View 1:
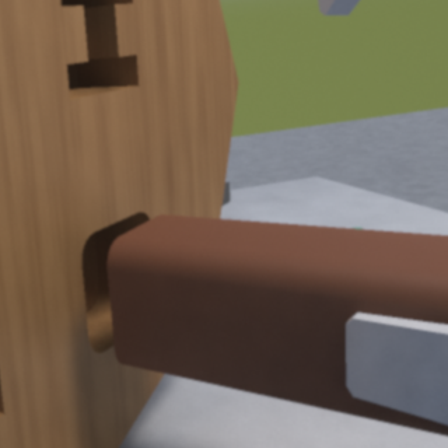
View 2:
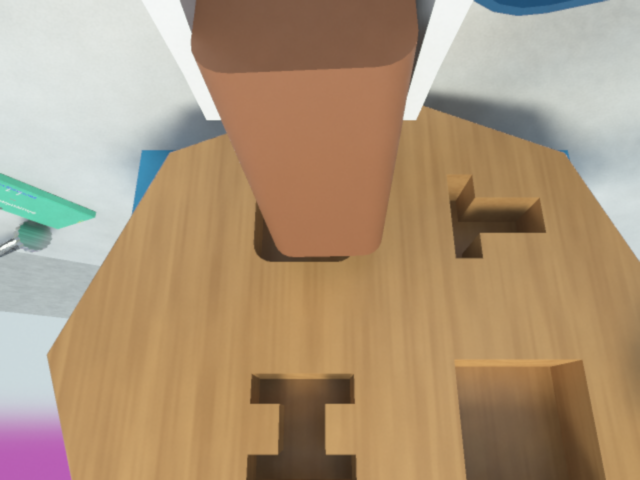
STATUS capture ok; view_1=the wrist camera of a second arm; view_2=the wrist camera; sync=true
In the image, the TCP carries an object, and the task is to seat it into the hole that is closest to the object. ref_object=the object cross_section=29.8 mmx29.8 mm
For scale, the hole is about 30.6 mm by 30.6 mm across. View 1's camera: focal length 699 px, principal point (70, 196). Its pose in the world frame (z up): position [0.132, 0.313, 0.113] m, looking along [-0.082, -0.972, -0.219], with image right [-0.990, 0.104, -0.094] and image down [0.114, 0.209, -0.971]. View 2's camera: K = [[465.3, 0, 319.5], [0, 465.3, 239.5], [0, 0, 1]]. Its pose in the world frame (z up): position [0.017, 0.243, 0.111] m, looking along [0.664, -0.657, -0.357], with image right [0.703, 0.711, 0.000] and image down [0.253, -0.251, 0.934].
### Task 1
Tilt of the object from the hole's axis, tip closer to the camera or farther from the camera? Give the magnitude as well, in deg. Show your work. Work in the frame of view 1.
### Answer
If it were straight, the object would be seen about 58° from end-on
It's seen about 61° from end-on
Its rear end leans 61 - 58 = 3° farther from the camera, so its tip points closer to the camera
So: Closer, 3°
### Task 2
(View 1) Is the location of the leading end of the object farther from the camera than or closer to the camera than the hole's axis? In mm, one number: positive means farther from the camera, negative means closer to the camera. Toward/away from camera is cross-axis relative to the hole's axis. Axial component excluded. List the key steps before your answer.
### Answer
View 1: tip at (144, 286), hole at (122, 280)
View 2: tip at (327, 206), hole at (304, 214)
Let g be the gap along the axis, d the offset away from view 1's camera, and s the offset downward in view 1
s ≈ 0.6 mm
In view 1 it looks 5.4 mm out along the axis: 0.83 g + 0.55 d = 5.4
In view 2 it looks 6.6 mm across the axis (right is positive): -0.88 d + 0.48 s = 6.6
Solving: g = 11.3 mm, d = -7.2 mm
So: -7.2
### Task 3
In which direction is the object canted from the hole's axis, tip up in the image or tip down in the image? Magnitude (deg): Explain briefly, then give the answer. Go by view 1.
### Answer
Tip at (144, 286)
30 mm back along its center line: (270, 305)
If it were straight, that would be at (267, 308)
The difference has a component of 3.9 px up in the image
At about 4.85 px/mm, that's 3.9 / 4.85 = 0.8 mm
Its rear end leans asin(0.8 / 30) = 2° that way, so its tip points down in the image
So: Down, 2°
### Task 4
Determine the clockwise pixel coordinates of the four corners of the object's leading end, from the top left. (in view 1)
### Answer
(105, 244), (169, 209), (177, 322), (116, 372)
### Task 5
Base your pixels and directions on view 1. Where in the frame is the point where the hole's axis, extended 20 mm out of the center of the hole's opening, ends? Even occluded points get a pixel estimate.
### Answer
(192, 292)
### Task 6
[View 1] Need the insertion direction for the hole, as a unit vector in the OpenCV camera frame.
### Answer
[-0.78, -0.07, 0.63]
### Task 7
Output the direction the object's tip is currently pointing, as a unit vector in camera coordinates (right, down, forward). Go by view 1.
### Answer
[-0.81, -0.05, 0.58]
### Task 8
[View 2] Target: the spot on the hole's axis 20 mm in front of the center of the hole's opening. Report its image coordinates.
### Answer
(302, 184)
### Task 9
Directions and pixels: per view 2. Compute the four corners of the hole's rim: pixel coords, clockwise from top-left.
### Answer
(257, 171), (353, 171), (355, 262), (252, 262)
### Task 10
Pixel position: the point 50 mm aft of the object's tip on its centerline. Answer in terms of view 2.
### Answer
(315, 91)
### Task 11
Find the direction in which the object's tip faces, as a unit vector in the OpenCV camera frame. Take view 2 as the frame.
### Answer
[0.06, 0.35, 0.93]
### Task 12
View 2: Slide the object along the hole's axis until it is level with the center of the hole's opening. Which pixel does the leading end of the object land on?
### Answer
(327, 222)
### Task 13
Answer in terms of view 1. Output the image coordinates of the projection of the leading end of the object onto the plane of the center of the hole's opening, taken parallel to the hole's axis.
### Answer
(105, 280)
